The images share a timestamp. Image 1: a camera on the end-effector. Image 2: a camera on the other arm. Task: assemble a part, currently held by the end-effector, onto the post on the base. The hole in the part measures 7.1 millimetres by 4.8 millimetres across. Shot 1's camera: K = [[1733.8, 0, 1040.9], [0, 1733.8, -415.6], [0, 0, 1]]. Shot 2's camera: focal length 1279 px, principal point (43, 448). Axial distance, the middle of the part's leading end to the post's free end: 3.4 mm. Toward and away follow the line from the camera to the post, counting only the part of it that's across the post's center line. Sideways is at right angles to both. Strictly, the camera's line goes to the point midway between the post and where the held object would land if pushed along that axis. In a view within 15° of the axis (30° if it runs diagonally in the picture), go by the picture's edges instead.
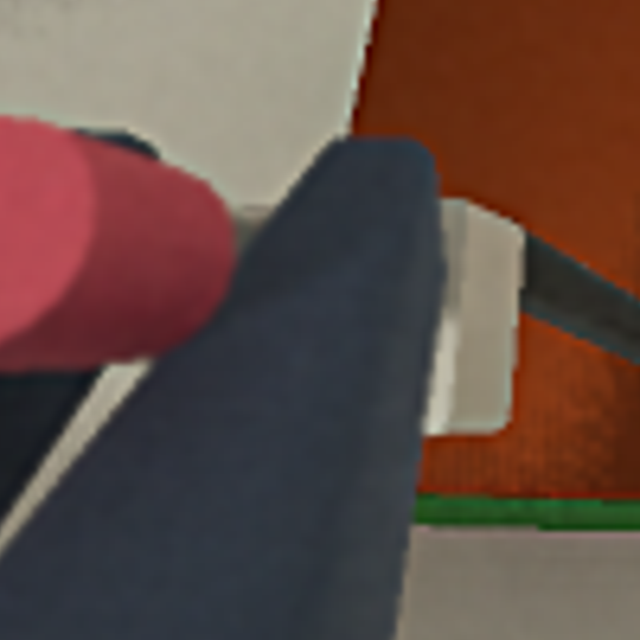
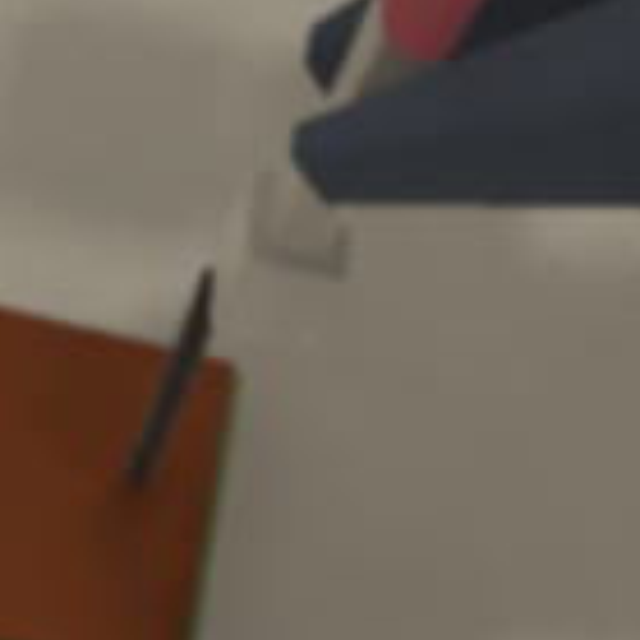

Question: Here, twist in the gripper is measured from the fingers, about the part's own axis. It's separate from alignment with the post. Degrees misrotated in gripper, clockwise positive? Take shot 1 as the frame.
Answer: -4°

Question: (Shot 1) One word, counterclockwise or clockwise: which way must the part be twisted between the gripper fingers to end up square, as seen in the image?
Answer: clockwise

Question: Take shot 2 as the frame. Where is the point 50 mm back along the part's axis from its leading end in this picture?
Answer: (409, 23)

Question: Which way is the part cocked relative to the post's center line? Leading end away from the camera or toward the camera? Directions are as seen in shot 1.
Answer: Away

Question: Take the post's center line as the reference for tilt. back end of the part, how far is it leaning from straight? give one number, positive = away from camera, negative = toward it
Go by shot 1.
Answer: -5°

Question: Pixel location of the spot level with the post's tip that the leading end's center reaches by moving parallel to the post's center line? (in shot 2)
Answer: (253, 308)

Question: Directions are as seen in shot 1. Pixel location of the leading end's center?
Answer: (403, 329)

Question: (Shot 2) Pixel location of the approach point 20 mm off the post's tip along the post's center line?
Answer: (249, 198)

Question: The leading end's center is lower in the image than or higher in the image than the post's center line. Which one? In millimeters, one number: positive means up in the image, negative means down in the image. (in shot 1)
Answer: -6.6

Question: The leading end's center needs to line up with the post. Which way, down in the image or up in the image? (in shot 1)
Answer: Up

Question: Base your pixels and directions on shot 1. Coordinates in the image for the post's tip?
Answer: (472, 246)

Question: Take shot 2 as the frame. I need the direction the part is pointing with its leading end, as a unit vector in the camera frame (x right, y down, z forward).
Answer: [-0.17, 0.46, 0.87]

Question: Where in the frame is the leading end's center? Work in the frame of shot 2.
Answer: (259, 296)

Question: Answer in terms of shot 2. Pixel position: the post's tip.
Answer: (215, 283)

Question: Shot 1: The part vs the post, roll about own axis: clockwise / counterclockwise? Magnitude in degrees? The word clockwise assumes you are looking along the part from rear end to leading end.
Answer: Counterclockwise, 4°

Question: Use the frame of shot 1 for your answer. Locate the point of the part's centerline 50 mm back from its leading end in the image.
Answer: (82, 270)

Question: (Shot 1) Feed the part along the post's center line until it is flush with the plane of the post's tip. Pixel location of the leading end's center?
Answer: (419, 335)
